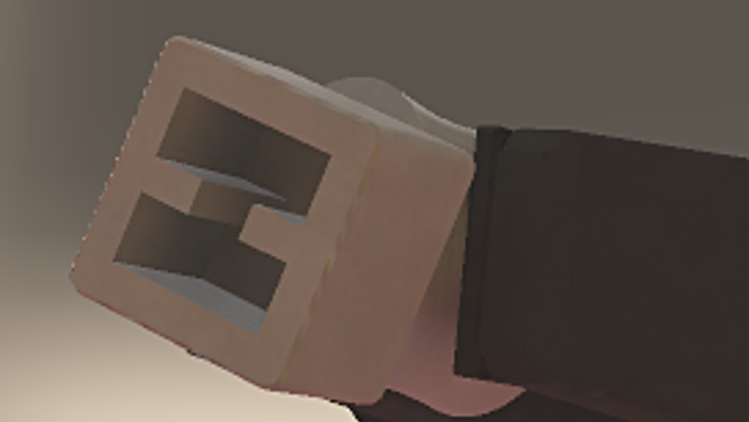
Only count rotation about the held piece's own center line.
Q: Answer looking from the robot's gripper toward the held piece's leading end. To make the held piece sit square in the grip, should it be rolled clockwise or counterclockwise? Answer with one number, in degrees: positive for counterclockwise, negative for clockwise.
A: -19

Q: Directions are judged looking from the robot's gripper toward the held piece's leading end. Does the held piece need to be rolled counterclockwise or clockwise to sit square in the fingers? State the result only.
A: Clockwise

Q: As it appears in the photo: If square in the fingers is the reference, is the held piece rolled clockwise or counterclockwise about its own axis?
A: Clockwise

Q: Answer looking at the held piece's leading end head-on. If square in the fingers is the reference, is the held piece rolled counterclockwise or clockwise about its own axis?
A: Clockwise
